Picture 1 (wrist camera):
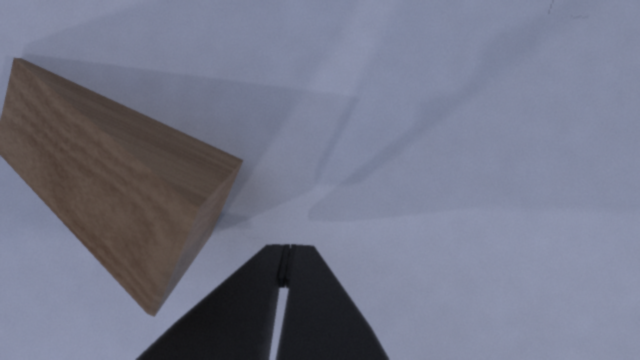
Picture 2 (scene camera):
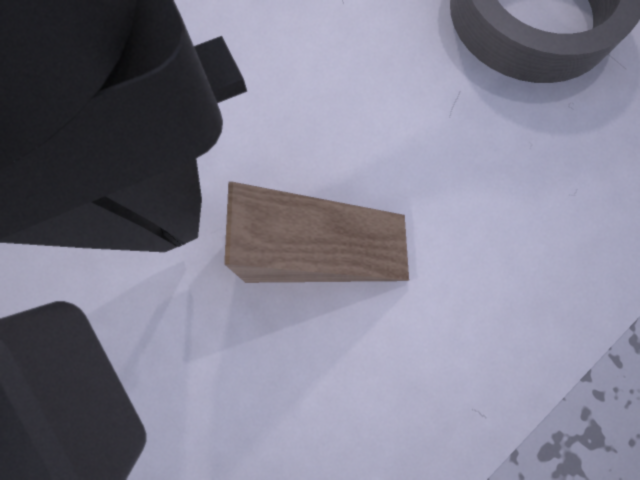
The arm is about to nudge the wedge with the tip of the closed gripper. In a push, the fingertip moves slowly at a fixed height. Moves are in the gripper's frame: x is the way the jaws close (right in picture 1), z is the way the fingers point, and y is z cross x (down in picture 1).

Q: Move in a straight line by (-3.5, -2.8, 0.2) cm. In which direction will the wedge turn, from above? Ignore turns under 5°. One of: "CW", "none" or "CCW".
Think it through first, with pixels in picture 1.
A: The push goes from (290, 248) to (186, 170).
In picture 1, it goes mostly left.
The center of mass is at (131, 180).
The push's line passes above the center of mass.
Pushing left, above the center of mass, turns it counterclockwise.
Answer: CCW
